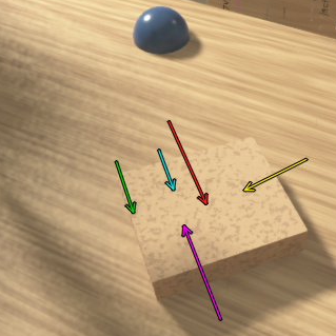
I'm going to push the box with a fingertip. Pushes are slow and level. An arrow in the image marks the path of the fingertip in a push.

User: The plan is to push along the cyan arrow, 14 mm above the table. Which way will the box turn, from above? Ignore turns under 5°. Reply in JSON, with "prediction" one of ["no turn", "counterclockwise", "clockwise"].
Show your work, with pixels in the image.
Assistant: The push goes from (158, 150) to (173, 189).
In the image, it goes mostly down.
The center of mass is at (208, 211).
The push's line passes left of the center of mass.
Pushing down, left of the center of mass, turns it counterclockwise.
Answer: {"prediction": "counterclockwise"}
